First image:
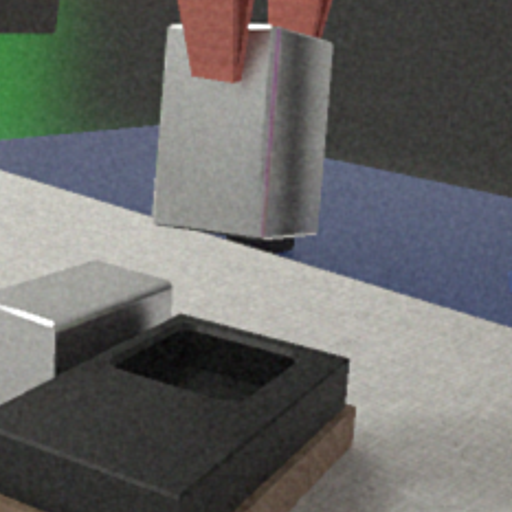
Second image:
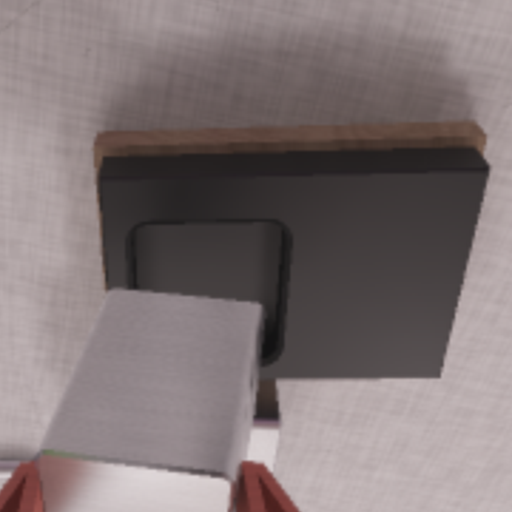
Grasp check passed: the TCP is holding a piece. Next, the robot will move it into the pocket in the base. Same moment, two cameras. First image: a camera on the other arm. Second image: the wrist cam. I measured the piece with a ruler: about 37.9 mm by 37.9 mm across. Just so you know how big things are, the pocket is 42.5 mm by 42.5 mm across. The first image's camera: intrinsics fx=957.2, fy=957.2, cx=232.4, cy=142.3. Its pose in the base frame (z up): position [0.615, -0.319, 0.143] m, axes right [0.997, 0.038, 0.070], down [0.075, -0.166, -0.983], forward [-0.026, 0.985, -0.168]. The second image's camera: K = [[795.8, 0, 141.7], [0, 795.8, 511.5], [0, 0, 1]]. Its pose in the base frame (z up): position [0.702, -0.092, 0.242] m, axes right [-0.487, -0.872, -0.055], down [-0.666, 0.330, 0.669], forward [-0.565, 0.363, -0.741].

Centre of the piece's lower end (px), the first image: (236, 229)
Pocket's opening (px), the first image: (207, 358)
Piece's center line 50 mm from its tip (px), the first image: (249, 63)
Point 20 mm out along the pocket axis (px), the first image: (211, 295)
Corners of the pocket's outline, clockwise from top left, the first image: (108, 363), (184, 322), (300, 354), (235, 402)
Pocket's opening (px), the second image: (207, 298)
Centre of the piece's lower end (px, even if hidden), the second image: (183, 361)
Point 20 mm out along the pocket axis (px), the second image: (208, 333)
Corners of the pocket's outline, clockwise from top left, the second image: (129, 227), (288, 224), (277, 362), (137, 363)
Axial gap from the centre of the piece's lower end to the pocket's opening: 39.5 mm
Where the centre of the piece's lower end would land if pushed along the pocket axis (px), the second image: (185, 288)
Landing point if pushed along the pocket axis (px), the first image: (227, 354)
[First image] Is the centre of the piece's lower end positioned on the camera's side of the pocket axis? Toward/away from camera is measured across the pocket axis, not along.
No
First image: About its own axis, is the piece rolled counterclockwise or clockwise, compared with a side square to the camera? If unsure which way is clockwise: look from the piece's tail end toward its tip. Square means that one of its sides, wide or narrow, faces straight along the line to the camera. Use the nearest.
Clockwise
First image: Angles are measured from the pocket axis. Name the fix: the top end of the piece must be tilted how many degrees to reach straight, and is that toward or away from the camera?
9 degrees toward the camera
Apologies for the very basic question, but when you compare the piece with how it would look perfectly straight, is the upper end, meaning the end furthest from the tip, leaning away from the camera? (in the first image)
Yes
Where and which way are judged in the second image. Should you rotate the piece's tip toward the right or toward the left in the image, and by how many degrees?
Toward the left, 9°
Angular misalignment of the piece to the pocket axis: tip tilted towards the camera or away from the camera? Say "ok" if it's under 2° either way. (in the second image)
Towards
